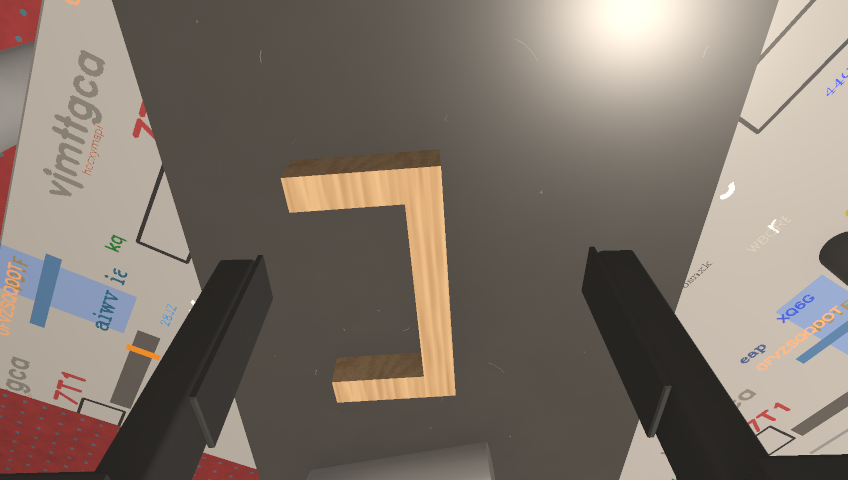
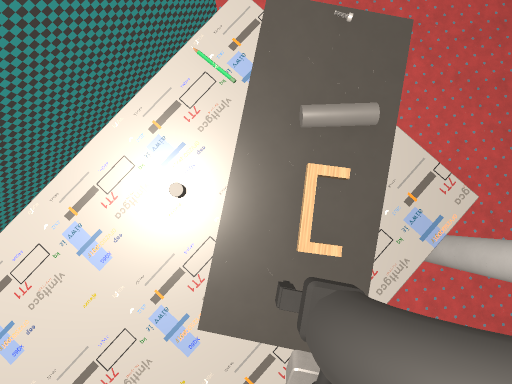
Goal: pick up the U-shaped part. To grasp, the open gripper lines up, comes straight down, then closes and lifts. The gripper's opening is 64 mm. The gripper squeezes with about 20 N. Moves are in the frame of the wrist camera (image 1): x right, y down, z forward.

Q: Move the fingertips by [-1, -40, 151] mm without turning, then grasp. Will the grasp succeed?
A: No.

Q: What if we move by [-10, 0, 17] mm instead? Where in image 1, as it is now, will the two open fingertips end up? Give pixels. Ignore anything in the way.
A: [248, 271] and [520, 264]
